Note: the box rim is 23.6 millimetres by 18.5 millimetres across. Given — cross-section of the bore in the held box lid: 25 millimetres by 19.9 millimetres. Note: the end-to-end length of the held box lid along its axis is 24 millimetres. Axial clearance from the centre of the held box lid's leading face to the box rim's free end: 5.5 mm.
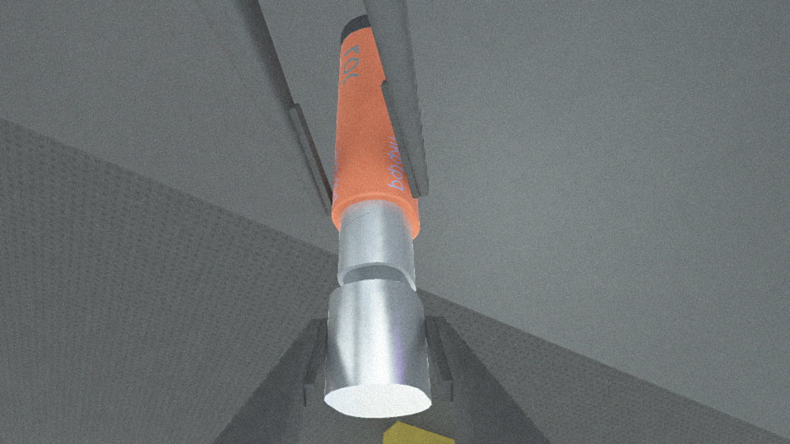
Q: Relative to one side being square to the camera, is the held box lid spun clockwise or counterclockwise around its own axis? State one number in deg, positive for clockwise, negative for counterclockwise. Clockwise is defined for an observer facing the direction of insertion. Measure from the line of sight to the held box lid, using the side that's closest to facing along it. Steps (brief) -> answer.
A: Across its leading end, its midline runs from (337, 311) to (419, 297)
Square to the camera, that would run from (334, 305) to (420, 303)
So it's rolled about 18° counterclockwise
Final answer: -18
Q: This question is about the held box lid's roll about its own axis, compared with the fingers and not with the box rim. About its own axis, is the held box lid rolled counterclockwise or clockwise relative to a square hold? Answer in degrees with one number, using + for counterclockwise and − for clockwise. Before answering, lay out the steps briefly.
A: Across its leading end, its midline runs from (337, 311) to (419, 297)
Square in the fingers, that would run from (334, 305) to (420, 303)
So it's rolled about 18° counterclockwise
Final answer: 18
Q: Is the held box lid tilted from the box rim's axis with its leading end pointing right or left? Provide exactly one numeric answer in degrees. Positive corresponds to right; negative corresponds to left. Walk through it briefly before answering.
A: Leading end at (377, 304)
20 mm back along its center line: (379, 382)
If it were straight, that would be at (378, 382)
The difference has a component of 0.3 px right
At about 4.31 px/mm, that's 0.3 / 4.31 = 0.1 mm
Its back end leans asin(0.1 / 20) = 0° that way
Final answer: 0
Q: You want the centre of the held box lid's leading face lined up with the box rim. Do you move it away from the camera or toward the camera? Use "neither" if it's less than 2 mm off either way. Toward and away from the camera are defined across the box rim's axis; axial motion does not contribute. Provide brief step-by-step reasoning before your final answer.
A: Leading end at (377, 304), box rim at (377, 285)
Gap along the axis ≈ 5.5 mm
Pushed straight on, it lands at (377, 285)
Its miss has a component of 0.1 px away from the camera
Scale that way ≈ 1.8 px/mm
Offset = 0.1 / 1.8 = 0.1 mm
Final answer: neither
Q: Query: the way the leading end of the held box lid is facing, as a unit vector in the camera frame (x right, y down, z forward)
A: [-0.04, -0.81, 0.59]
